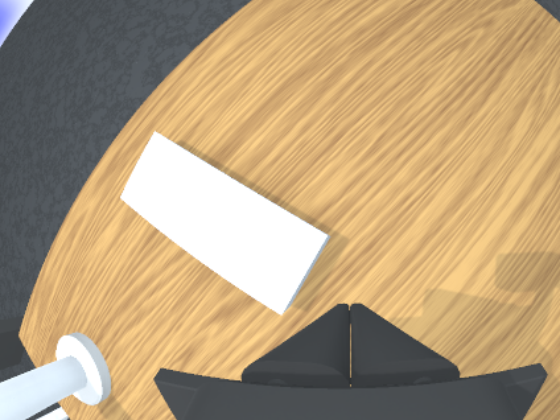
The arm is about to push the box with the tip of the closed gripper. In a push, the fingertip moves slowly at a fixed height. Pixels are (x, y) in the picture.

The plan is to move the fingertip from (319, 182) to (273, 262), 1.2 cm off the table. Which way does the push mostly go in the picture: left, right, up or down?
down

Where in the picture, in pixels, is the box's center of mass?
(215, 215)

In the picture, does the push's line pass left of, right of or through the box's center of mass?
Right of it

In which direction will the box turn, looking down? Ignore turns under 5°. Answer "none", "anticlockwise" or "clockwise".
clockwise
